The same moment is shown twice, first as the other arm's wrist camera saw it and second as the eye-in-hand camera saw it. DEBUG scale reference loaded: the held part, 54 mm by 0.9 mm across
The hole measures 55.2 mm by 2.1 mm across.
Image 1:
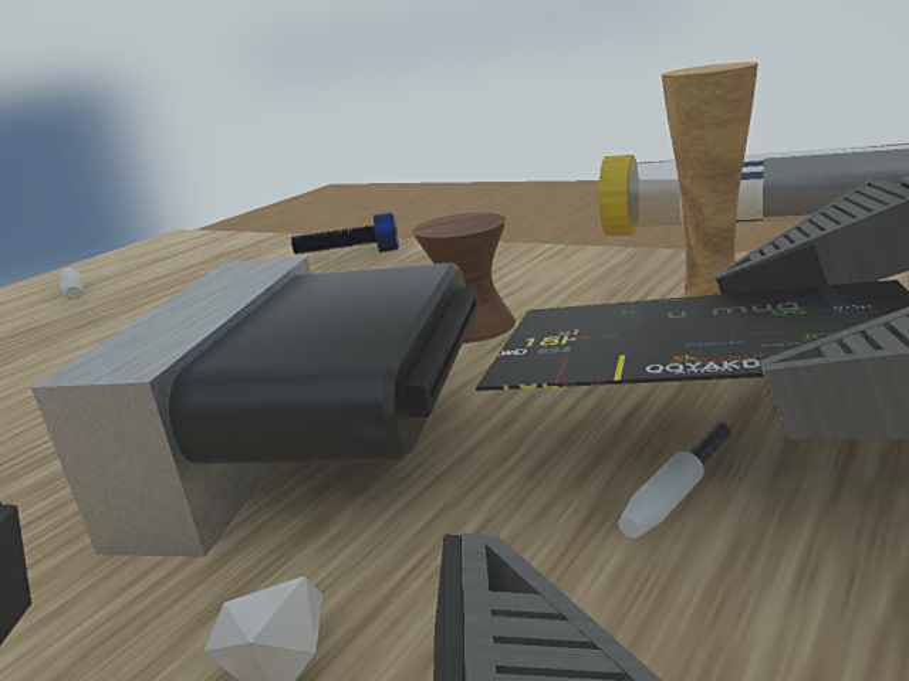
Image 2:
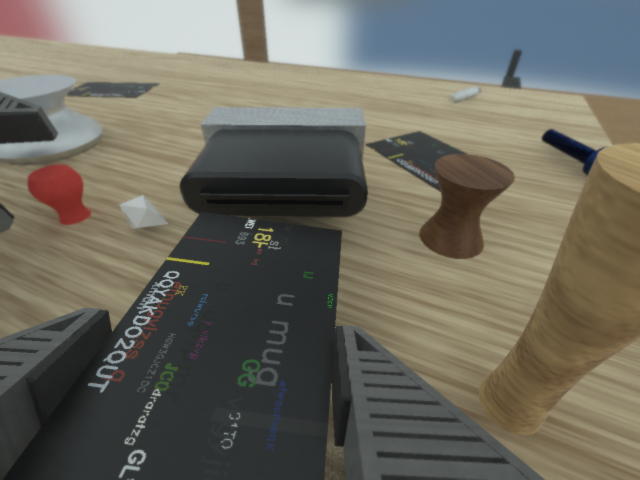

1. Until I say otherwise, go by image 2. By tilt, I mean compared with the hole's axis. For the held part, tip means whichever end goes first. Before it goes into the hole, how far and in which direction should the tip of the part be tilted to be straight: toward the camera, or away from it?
2° toward the camera
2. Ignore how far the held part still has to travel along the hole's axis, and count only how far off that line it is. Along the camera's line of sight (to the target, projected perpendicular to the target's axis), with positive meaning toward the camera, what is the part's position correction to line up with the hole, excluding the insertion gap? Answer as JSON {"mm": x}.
{"mm": 1.4}
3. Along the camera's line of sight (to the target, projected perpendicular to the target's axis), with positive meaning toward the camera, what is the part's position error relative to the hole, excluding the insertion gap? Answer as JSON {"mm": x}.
{"mm": -1.4}
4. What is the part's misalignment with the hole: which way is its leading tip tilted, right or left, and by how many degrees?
Right, 5 degrees
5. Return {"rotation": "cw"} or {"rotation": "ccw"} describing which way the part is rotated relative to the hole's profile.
{"rotation": "cw"}
